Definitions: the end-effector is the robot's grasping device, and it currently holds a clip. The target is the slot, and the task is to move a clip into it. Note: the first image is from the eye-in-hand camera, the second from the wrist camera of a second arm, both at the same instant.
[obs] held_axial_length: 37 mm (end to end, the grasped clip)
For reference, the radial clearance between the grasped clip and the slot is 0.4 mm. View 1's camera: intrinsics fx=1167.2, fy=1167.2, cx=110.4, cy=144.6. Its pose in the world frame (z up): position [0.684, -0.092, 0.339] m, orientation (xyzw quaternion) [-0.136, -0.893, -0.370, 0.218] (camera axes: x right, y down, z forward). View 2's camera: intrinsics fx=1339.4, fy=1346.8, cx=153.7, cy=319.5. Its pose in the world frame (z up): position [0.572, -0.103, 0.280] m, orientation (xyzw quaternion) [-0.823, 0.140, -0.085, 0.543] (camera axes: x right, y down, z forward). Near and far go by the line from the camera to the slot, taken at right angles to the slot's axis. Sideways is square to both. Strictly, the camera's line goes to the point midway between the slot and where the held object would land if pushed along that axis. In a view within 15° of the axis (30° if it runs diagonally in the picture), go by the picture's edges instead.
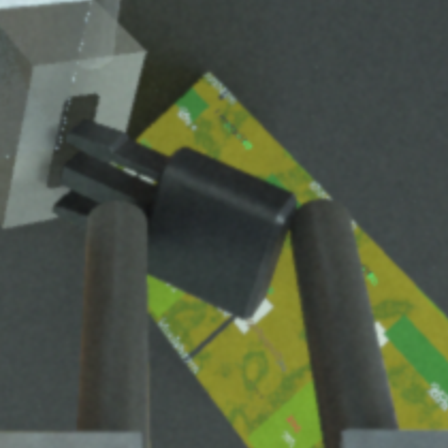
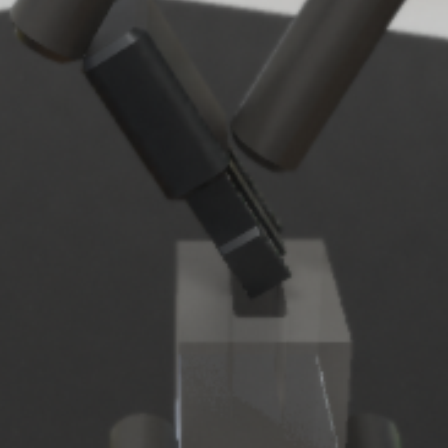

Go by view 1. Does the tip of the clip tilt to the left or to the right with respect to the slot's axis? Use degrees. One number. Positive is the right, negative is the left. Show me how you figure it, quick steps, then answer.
Tip at (68,166)
30 mm back along its center line: (235,242)
If it were straight, that would be at (165,288)
The difference has a component of 85.2 px to the right
At about 6.67 px/mm, that's 85.2 / 6.67 = 12.8 mm
Its tail end leans asin(12.8 / 30) = 25° that way, so its tip points to the left
Answer: -25
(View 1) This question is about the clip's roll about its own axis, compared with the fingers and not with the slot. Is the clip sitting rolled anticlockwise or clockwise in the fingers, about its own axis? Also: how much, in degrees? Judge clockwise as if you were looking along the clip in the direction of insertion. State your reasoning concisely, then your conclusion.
Across its tip, its midline runs from (60,205) to (76,125)
Square in the fingers, that would run from (71,192) to (65,138)
So it's rolled about 25° clockwise
Answer: Clockwise, 25°
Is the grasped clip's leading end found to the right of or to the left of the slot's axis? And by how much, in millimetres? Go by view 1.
Left, 3.0 mm
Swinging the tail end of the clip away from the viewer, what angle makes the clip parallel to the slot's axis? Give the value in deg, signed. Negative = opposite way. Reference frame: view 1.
-20
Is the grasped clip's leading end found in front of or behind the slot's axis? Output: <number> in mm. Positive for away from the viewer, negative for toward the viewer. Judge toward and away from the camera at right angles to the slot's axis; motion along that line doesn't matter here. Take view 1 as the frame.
1.4
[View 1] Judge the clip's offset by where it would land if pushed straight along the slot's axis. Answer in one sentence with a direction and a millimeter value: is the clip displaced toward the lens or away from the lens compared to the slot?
It is displaced 1.4 mm away from the lens.
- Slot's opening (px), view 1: (72,142)
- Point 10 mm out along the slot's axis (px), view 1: (102,178)
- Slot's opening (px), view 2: (257,287)
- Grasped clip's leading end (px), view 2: (267,261)
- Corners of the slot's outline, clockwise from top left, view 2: (228,259), (277,259), (289,317), (234,317)
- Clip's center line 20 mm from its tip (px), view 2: (185,136)
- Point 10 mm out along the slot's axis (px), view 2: (258,213)
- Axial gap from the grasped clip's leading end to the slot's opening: 2.2 mm
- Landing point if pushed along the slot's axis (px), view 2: (266,277)
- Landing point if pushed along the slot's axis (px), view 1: (61,158)
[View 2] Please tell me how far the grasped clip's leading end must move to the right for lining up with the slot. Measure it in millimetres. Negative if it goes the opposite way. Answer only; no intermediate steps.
-1.2
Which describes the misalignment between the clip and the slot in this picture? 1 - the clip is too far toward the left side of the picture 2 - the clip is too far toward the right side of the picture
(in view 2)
2
